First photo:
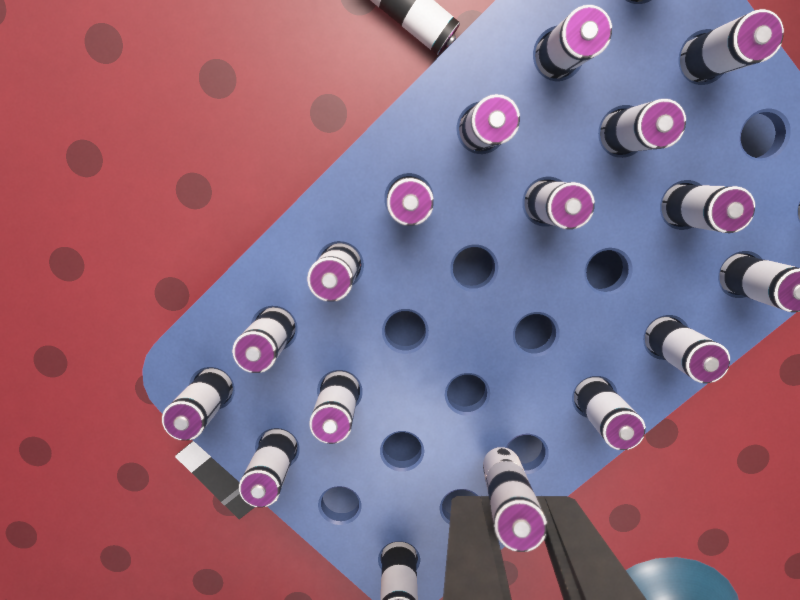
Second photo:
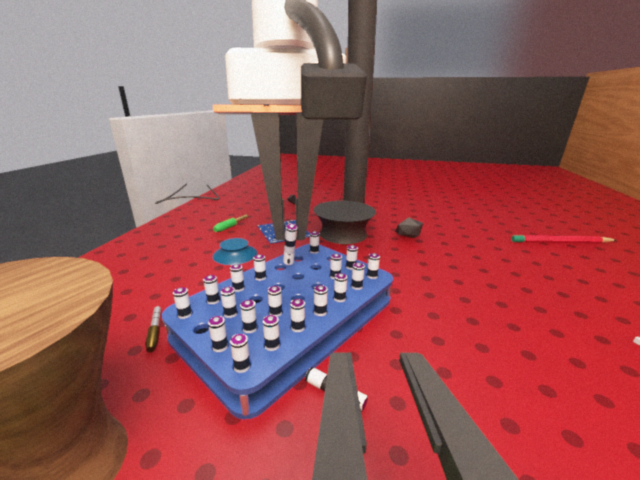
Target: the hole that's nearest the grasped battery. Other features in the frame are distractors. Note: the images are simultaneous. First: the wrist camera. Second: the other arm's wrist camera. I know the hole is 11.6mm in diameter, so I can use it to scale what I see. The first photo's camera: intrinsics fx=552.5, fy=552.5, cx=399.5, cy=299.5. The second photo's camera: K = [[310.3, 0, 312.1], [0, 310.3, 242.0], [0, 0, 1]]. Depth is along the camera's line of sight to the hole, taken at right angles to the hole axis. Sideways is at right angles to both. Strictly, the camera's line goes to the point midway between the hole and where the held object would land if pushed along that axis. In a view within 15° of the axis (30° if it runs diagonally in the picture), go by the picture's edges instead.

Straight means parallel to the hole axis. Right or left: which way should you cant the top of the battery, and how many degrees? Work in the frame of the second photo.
Left, 4.9 degrees
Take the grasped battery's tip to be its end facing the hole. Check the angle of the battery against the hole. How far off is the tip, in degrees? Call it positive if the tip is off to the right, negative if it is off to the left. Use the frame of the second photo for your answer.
-4.9°
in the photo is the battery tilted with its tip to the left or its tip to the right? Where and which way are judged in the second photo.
left
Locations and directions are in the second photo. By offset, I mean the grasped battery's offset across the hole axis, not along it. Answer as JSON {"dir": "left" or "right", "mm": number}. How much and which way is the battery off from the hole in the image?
{"dir": "right", "mm": 8.4}
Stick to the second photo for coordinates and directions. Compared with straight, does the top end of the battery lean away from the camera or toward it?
toward
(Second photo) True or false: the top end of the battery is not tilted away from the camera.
True
